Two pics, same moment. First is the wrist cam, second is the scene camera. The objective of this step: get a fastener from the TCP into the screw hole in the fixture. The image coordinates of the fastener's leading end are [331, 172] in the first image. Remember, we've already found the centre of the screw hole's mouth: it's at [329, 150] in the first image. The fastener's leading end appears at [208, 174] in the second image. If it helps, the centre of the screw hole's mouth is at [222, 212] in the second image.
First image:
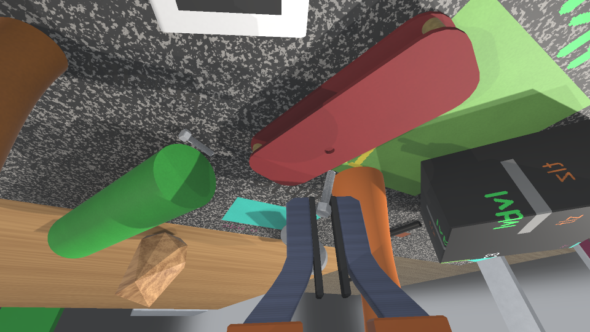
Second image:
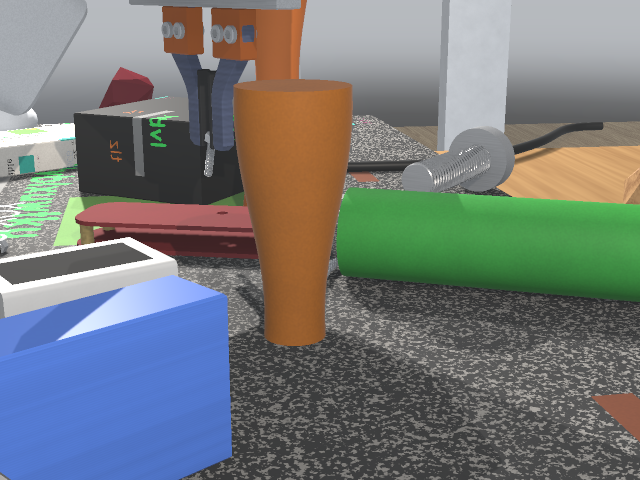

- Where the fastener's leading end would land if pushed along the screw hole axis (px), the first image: [326, 139]
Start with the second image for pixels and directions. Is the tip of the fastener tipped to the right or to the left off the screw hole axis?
Left
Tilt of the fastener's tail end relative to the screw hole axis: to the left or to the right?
Right
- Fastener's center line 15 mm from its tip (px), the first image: [323, 208]
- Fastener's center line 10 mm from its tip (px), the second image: [210, 150]
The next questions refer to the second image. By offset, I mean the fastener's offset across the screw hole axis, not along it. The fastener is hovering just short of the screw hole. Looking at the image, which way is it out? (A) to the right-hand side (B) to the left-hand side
B
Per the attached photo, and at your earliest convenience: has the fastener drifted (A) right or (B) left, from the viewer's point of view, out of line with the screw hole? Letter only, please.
B
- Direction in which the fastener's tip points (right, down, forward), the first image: [0.27, -0.75, 0.60]
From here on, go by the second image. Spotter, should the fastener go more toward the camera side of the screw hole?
No
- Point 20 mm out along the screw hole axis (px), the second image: [220, 161]
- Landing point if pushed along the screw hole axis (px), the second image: [209, 216]
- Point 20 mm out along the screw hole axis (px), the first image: [336, 191]
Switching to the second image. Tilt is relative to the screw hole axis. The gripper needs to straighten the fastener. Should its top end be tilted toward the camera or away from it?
away
